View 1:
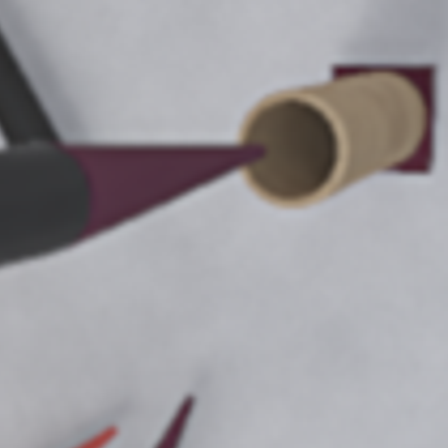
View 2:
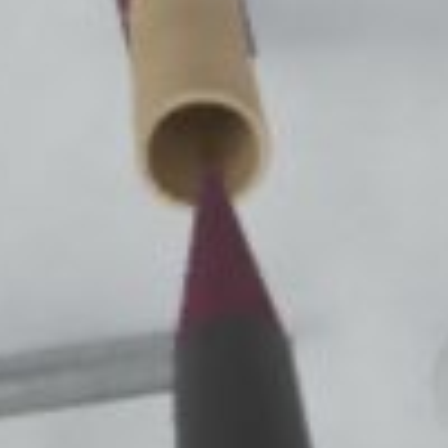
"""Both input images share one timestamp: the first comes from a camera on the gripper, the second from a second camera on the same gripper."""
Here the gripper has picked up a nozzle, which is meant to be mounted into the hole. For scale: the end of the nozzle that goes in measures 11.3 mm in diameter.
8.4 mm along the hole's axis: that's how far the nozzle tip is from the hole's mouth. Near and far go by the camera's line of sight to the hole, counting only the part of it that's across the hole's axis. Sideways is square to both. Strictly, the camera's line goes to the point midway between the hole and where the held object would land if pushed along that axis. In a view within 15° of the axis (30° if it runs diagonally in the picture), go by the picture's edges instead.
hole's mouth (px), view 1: [290, 149]
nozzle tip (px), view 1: [259, 151]
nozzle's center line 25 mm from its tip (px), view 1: [169, 172]
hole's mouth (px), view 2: [203, 153]
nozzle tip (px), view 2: [209, 170]
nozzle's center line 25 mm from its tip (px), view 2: [219, 255]
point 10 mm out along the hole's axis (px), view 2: [208, 188]
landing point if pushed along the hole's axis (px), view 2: [205, 141]
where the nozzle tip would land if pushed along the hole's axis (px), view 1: [280, 145]

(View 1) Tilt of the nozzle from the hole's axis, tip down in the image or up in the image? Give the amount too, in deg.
1.4° down

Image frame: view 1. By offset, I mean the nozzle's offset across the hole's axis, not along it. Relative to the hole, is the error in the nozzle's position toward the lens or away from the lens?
Away from the lens

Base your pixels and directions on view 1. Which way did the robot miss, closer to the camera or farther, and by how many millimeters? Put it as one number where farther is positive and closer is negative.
+1.3 mm

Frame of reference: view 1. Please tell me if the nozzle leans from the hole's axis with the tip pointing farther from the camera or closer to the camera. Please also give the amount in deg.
4.4° closer

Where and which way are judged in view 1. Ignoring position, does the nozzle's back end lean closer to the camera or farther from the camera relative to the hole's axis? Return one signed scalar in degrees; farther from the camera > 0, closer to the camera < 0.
4.4
